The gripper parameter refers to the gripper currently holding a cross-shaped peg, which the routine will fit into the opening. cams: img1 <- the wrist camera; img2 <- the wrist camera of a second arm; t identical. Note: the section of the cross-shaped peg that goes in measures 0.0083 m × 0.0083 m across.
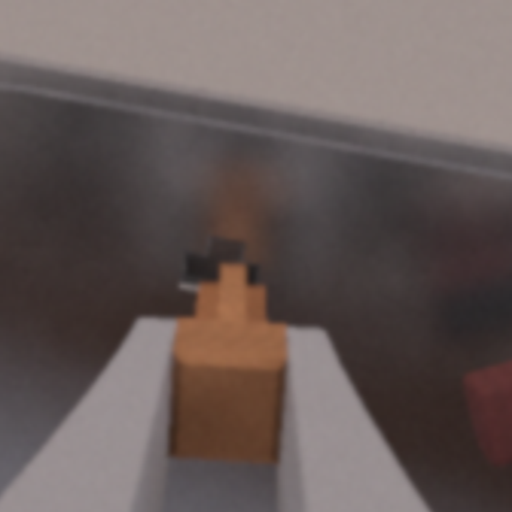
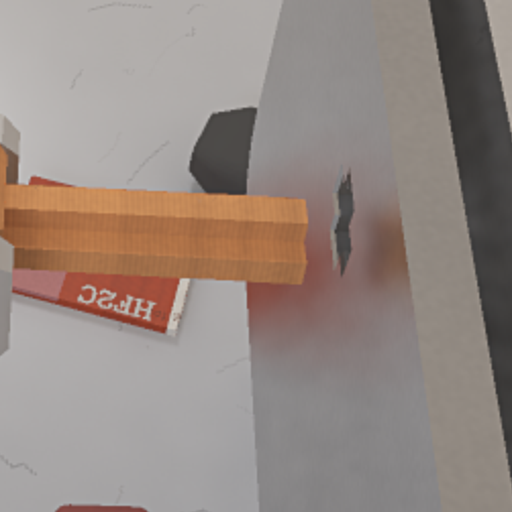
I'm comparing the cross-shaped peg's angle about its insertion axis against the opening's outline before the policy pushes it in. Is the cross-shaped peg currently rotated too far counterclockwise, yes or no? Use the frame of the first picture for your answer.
Yes.
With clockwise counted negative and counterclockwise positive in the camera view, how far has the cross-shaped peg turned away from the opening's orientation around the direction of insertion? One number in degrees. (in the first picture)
+7°
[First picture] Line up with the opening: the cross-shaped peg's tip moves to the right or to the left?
left
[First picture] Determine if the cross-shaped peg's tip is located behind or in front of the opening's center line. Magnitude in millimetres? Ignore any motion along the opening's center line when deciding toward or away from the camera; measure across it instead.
behind, 1.5 mm
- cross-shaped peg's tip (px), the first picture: [231, 296]
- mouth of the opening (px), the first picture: [220, 275]
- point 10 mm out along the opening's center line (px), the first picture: [218, 297]
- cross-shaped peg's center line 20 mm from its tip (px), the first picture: [229, 345]
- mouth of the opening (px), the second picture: [341, 220]
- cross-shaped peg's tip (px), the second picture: [299, 240]
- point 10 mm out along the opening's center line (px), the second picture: [234, 213]
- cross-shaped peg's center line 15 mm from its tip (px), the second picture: [140, 232]
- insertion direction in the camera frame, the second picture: [0.99, 0.05, -0.09]
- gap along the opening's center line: 3.8 mm
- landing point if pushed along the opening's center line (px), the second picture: [340, 243]
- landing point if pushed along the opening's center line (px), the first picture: [232, 287]
